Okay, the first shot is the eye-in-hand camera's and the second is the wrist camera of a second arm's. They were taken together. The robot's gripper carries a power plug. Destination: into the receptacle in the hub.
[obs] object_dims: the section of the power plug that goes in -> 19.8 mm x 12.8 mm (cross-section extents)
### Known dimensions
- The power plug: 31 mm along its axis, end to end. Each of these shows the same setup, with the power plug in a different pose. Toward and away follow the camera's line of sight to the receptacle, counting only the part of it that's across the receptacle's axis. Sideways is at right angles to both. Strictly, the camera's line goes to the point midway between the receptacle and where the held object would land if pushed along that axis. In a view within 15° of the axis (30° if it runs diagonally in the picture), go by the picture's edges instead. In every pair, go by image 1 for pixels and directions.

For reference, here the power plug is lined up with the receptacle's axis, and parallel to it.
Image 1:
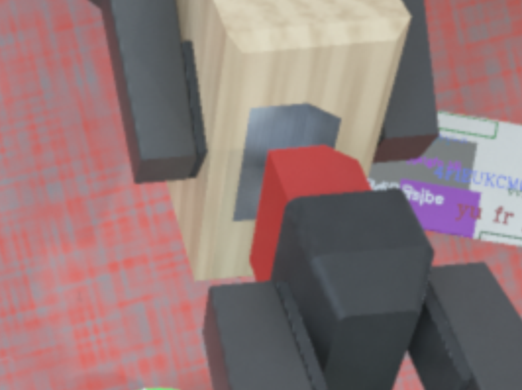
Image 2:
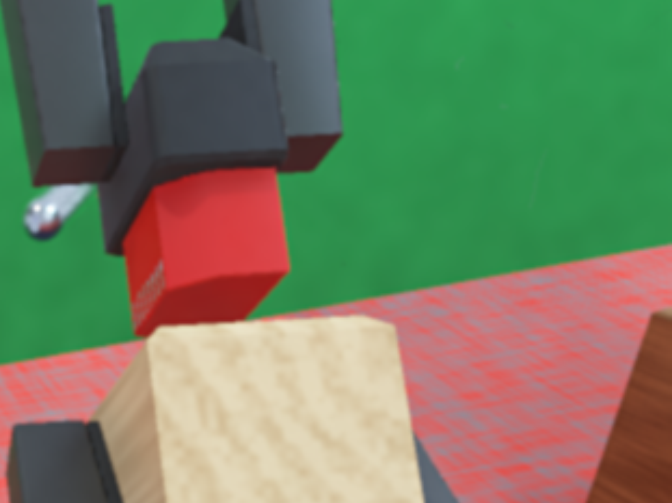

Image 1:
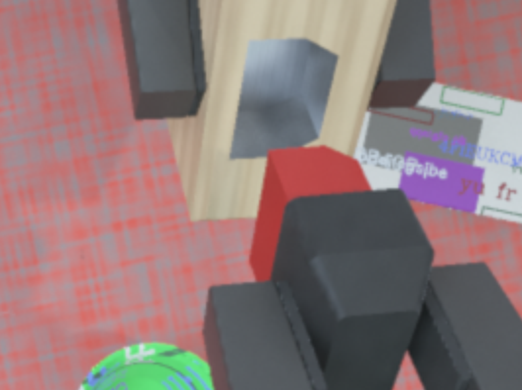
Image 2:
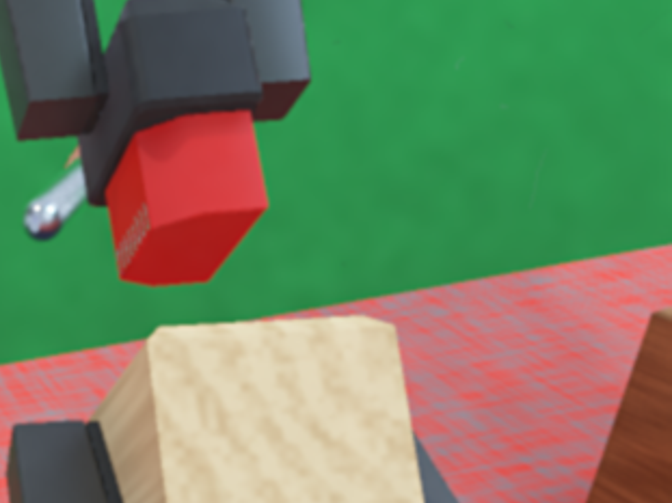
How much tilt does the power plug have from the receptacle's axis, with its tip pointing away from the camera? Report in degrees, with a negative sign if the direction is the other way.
-1
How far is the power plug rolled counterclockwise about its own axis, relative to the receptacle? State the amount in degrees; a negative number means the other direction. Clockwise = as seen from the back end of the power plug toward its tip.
+1
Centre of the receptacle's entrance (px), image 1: [283, 100]

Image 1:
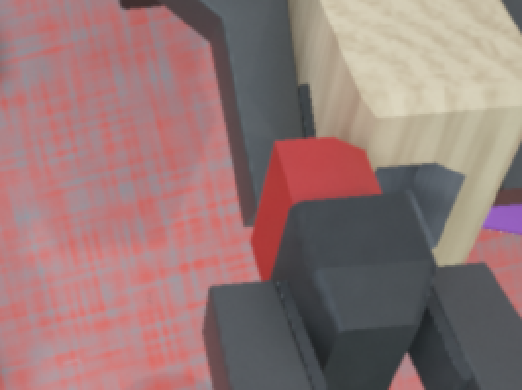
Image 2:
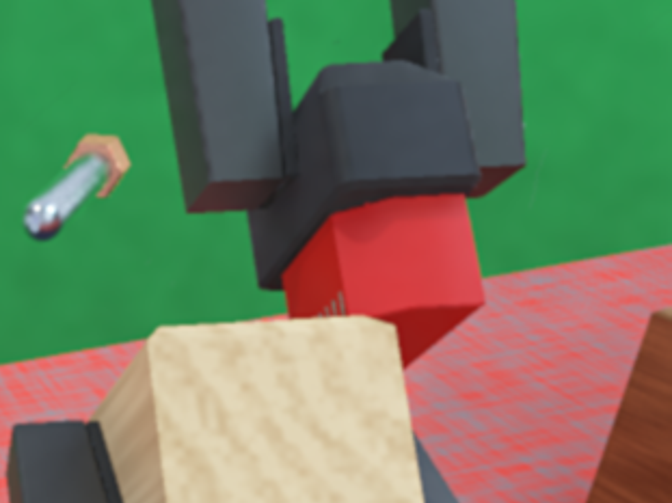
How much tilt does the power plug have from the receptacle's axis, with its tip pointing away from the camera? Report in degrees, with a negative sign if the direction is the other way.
-2
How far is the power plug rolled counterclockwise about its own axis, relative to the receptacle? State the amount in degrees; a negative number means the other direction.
0
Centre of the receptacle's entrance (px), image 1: [404, 216]

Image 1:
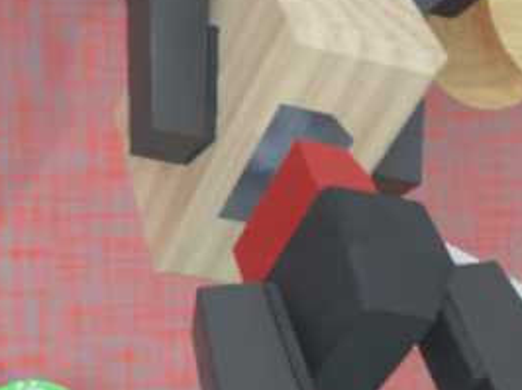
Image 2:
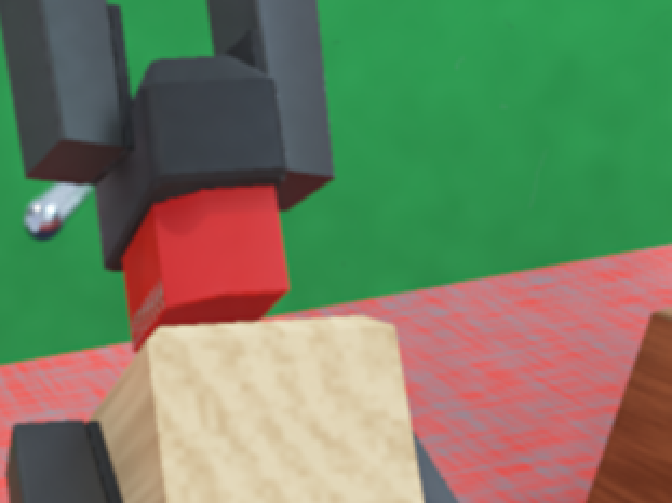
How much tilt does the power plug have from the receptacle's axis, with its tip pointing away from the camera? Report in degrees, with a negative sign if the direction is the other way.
0
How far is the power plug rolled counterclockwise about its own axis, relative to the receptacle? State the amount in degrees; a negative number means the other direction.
0
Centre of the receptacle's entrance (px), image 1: [288, 171]
